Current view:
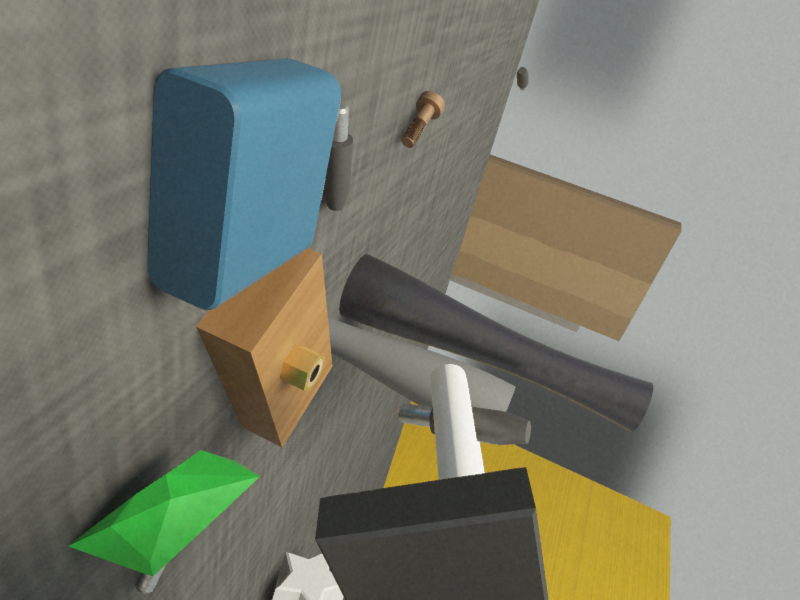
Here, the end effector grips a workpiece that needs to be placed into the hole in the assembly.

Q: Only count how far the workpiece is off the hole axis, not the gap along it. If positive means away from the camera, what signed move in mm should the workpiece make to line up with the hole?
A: +3.7 mm
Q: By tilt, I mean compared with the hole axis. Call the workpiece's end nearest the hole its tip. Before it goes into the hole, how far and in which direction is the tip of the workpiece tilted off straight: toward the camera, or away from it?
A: 18.3° away from the camera
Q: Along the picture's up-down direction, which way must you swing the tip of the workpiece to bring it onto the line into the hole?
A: Upward
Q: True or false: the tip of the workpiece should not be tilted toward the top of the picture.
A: False
